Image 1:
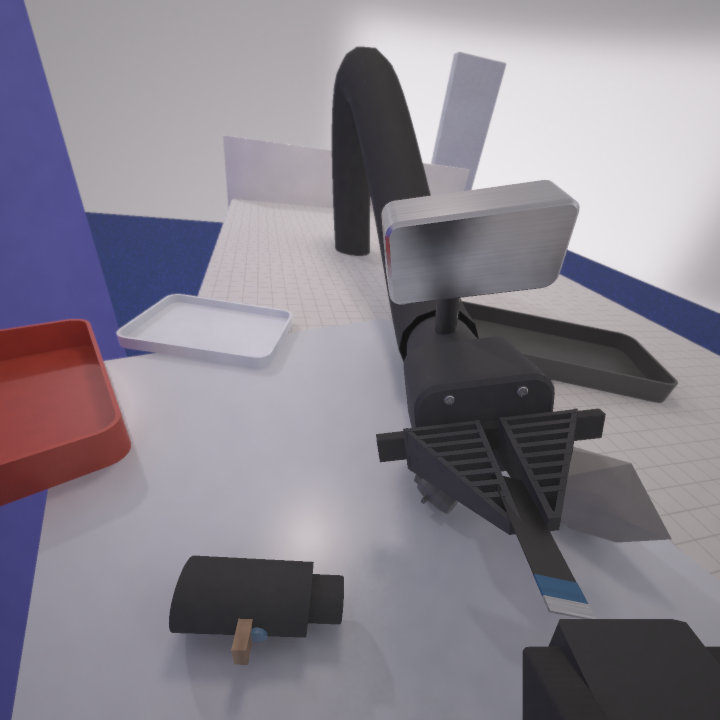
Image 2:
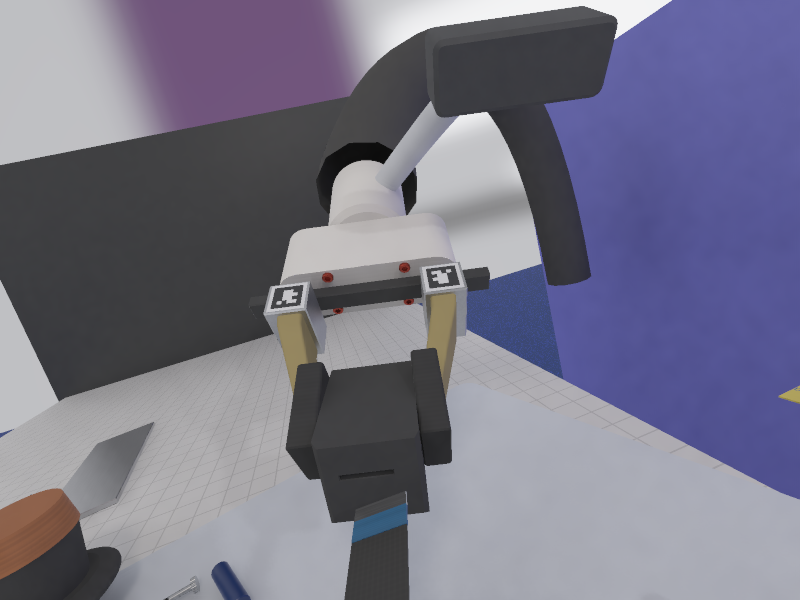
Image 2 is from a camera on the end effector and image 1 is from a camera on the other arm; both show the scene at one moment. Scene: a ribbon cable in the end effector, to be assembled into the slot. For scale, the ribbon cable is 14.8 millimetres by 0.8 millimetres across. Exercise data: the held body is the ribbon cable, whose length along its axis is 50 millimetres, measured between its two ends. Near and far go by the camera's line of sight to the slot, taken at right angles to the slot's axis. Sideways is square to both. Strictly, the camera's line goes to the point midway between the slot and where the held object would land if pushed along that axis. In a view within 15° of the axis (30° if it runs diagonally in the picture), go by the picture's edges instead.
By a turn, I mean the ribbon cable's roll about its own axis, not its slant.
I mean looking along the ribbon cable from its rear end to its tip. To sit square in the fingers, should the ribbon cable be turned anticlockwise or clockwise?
clockwise

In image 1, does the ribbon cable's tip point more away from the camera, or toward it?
toward
